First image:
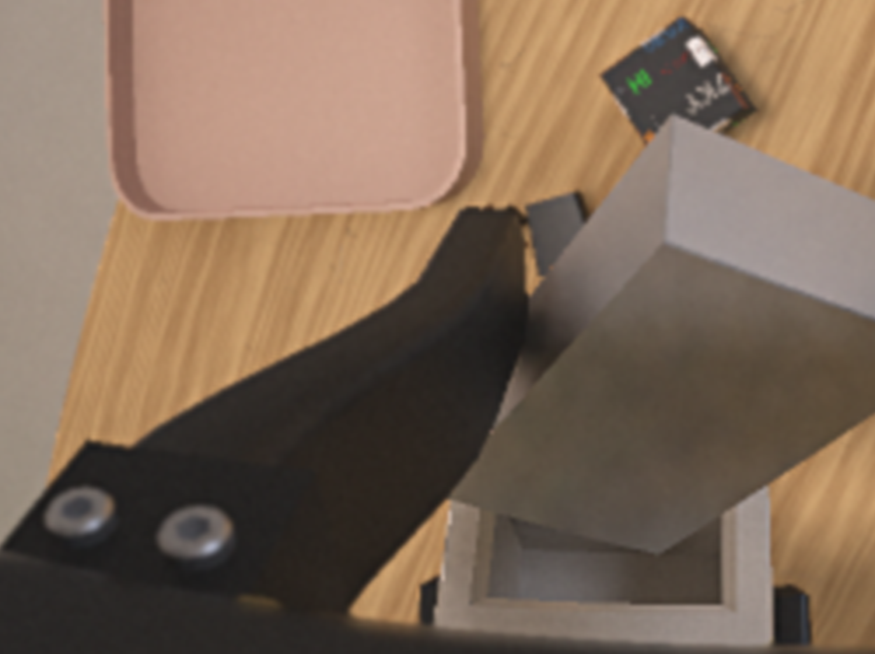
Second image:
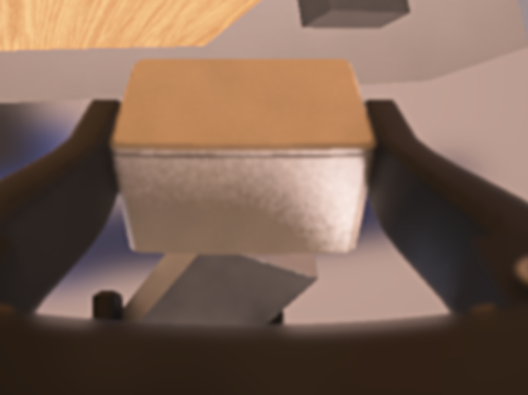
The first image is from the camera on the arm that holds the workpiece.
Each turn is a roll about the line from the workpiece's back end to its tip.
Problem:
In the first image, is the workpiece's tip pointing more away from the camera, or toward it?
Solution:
Away
